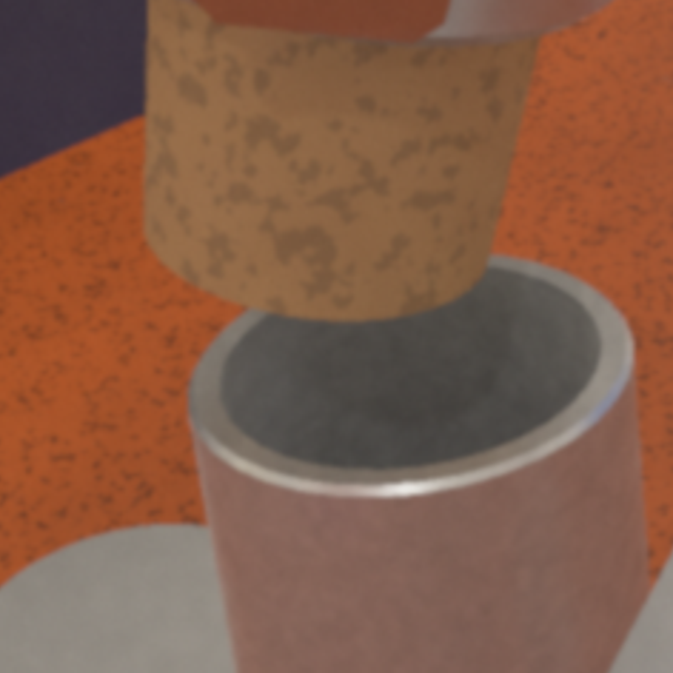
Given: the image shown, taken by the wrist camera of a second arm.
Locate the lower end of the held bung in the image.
(319, 233)
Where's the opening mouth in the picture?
(411, 358)
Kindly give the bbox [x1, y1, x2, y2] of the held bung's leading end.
[144, 157, 489, 320]
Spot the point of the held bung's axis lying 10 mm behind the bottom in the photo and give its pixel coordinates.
(338, 80)
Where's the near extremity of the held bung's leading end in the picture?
(327, 320)
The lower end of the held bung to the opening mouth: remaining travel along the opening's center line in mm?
6.2 mm
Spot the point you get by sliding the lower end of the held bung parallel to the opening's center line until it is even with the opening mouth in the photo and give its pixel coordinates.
(331, 322)
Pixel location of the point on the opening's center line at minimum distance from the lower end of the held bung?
(400, 267)
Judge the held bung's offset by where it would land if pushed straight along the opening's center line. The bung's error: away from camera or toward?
Away from the camera.
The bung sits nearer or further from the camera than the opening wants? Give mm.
Further, 5.4 mm.
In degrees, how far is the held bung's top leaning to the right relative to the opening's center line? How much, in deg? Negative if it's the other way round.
13
